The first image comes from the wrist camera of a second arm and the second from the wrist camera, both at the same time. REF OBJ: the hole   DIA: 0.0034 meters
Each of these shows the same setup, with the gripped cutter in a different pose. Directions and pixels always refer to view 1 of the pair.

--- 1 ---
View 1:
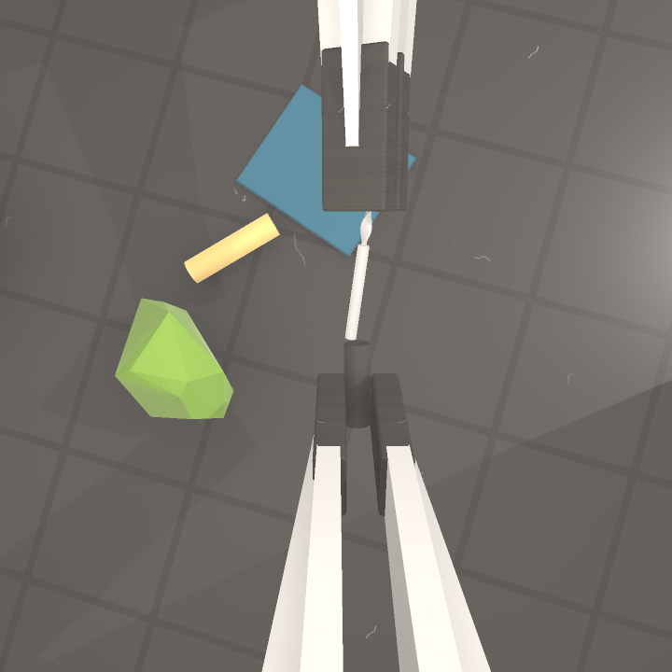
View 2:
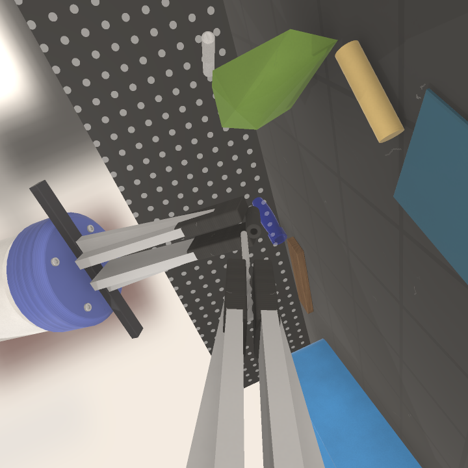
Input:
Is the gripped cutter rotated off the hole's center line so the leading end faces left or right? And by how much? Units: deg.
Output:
8 degrees left
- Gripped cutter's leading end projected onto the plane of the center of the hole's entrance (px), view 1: (350, 346)
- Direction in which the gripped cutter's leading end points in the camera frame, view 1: [-0.13, 0.96, 0.24]

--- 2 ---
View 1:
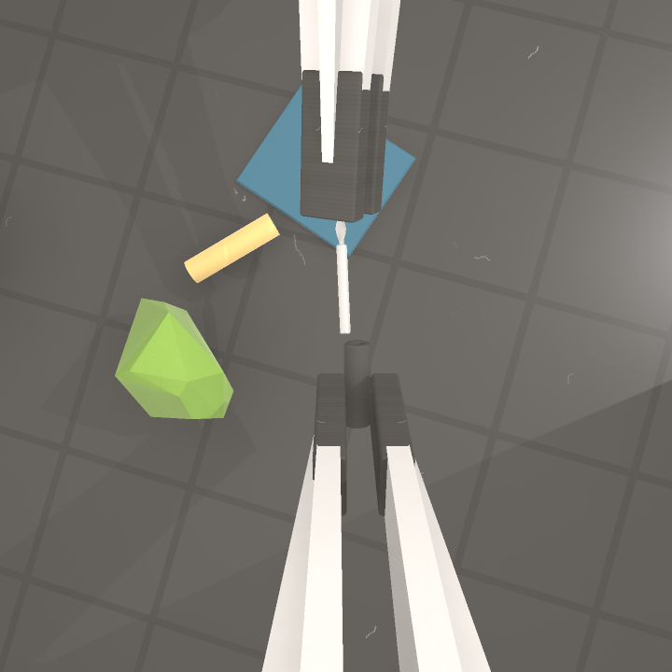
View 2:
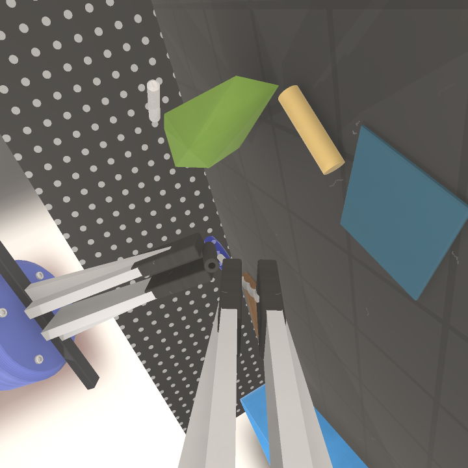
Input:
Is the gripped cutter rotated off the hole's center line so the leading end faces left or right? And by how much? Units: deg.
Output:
3 degrees right
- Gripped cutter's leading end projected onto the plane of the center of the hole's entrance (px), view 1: (345, 338)
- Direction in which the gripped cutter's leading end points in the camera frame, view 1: [0.04, 1.00, 0.04]

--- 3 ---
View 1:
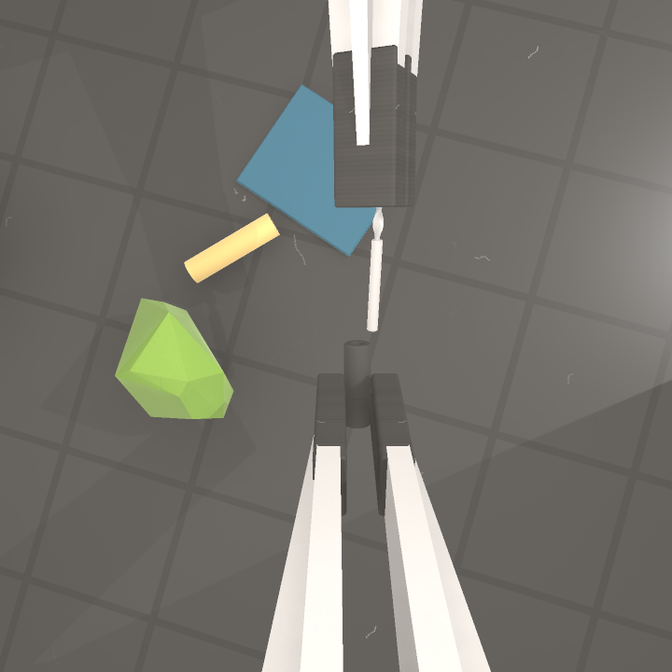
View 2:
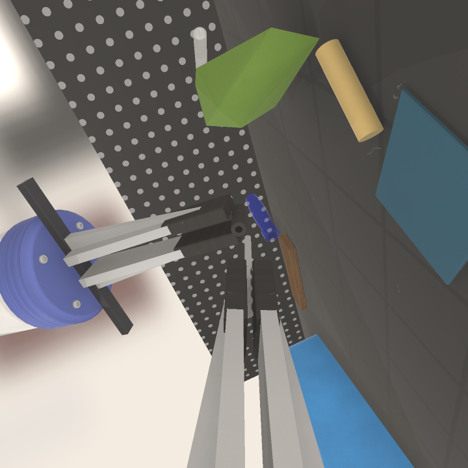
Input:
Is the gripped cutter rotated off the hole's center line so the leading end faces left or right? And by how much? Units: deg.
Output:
2 degrees left
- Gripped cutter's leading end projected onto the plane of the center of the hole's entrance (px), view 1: (372, 340)
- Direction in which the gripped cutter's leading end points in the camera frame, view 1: [-0.04, 0.97, 0.25]

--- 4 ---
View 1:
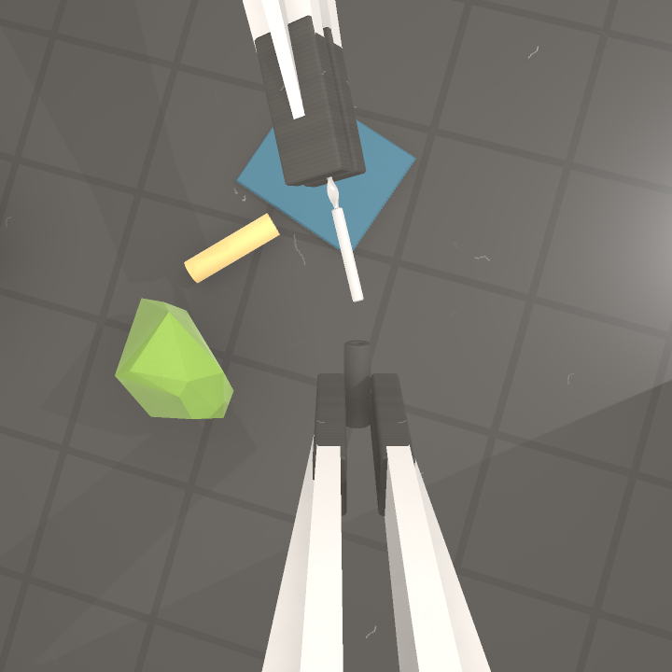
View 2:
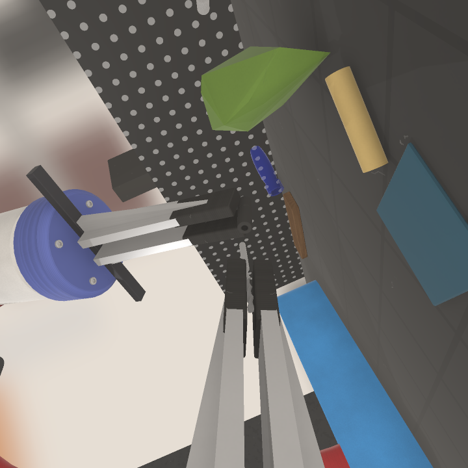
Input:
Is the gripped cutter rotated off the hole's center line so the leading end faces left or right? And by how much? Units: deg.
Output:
14 degrees right
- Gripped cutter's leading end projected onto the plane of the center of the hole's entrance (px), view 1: (358, 344)
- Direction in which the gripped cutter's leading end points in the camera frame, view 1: [0.23, 0.97, 0.05]

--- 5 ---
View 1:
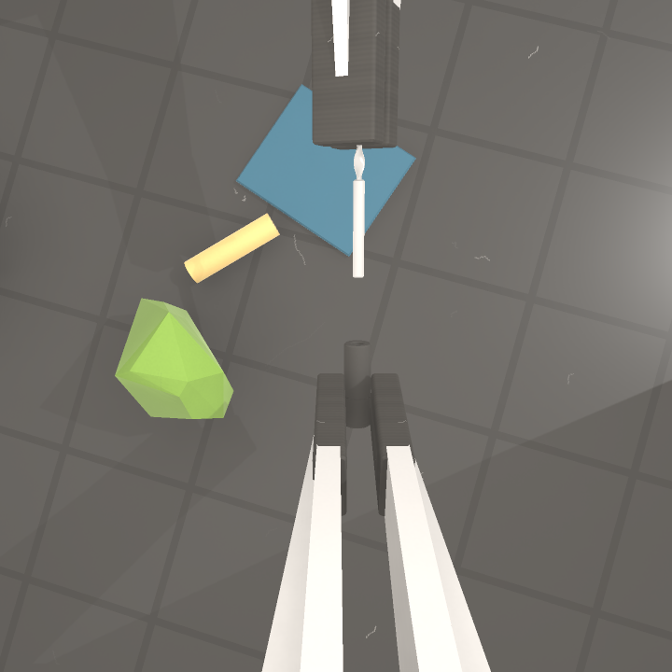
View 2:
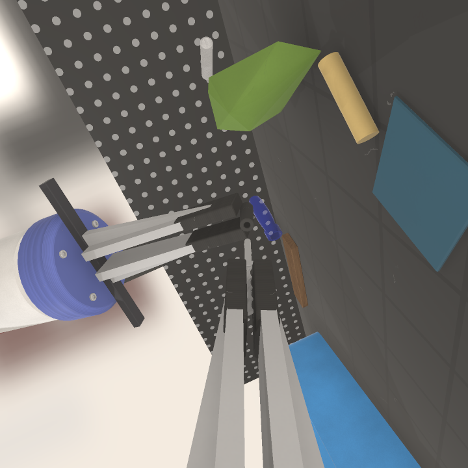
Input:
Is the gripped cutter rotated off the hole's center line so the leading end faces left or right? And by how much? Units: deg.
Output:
0 degrees
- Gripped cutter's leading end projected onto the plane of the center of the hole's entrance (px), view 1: (357, 343)
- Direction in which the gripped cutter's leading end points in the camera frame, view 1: [0.00, 0.97, 0.23]

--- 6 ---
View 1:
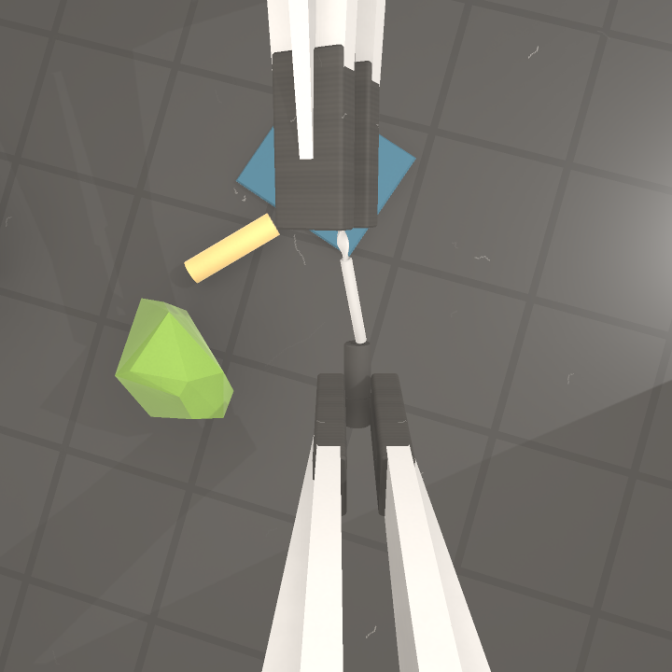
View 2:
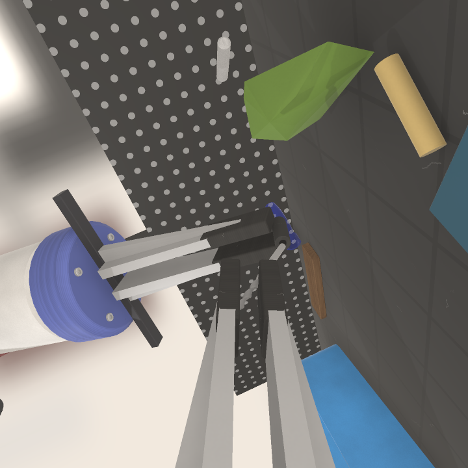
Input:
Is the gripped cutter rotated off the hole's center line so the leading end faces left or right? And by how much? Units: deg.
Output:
9 degrees right
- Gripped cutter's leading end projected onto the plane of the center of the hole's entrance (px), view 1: (361, 343)
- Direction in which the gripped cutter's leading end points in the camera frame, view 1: [0.18, 0.83, 0.53]
